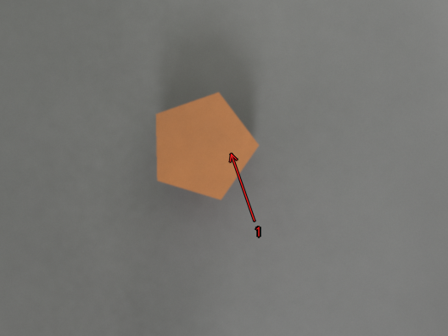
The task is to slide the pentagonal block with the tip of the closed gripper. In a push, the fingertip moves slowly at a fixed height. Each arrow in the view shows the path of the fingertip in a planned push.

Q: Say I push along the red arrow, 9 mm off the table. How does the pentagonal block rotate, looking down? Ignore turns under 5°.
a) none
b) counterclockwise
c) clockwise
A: b
